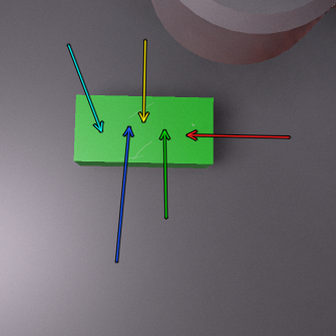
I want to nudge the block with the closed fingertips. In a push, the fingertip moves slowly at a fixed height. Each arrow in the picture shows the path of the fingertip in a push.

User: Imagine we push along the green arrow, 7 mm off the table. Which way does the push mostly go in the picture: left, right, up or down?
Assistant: up

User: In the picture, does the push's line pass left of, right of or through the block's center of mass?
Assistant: Right of it

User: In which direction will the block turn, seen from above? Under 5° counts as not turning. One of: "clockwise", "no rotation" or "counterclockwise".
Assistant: counterclockwise
